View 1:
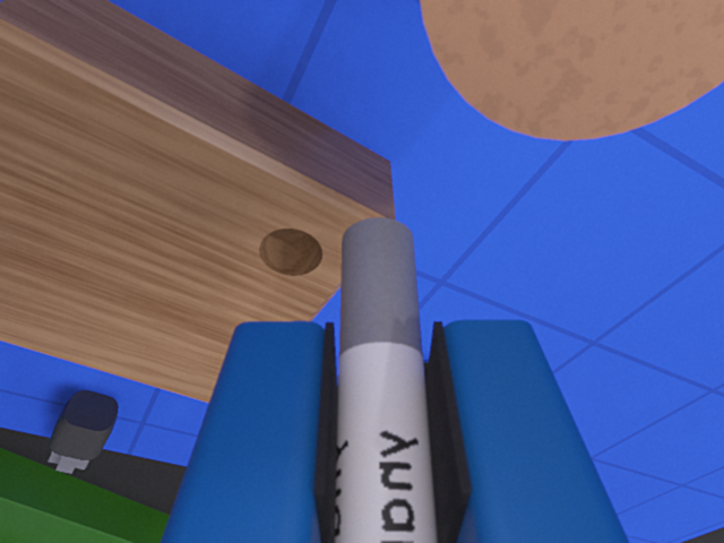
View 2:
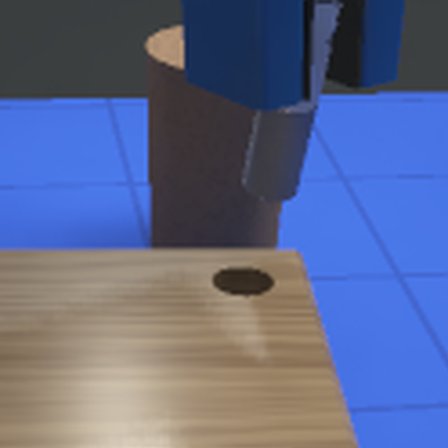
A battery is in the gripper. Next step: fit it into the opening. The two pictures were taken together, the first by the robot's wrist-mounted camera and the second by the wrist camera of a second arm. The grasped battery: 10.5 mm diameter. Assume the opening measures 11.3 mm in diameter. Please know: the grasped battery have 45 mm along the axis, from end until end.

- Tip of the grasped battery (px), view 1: (377, 238)
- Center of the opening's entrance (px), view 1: (291, 253)
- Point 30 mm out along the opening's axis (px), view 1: (269, 400)
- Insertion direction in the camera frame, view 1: [-0.01, -0.69, 0.73]
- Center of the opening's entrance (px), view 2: (243, 281)
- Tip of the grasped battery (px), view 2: (269, 187)
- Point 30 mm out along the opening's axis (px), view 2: (251, 123)
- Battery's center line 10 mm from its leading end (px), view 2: (279, 141)
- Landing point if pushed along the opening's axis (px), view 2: (266, 237)
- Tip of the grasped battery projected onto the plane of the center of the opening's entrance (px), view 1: (375, 198)
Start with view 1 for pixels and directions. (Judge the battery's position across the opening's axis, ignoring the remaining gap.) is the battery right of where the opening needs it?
yes
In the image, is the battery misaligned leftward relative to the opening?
No
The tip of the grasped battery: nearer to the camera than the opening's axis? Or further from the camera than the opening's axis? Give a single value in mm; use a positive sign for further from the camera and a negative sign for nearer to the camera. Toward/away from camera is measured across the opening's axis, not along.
-13.1
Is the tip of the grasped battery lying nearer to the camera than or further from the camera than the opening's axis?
Nearer
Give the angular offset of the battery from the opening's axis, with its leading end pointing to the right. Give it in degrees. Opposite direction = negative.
-1
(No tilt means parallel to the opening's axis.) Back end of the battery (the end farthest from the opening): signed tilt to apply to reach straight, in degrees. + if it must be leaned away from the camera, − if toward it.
-12°
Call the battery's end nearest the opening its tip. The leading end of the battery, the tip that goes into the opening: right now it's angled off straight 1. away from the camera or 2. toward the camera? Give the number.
2
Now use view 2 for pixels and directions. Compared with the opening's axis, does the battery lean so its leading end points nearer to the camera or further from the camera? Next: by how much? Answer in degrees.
9° further
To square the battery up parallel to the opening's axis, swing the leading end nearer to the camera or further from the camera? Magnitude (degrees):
9° nearer
